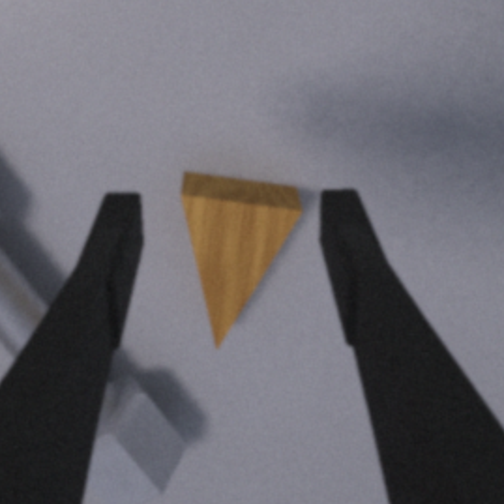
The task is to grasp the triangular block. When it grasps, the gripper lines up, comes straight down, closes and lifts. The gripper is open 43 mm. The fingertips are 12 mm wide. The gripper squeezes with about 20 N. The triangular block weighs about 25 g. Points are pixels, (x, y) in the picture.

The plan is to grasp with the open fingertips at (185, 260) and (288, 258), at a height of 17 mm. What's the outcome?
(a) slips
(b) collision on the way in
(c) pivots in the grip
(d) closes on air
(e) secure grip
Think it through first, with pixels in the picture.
Way in: clear.
The fingers overlap it by 7 mm from their tips.
Width at the pads: 32 mm
Once gripped, the pads press on it about 20° from head-on.
Weight: about 25 g
Center of mass: (232, 240), 6 mm horizontally from the middle of where it's gripped
The pads can hold that.
Answer: e
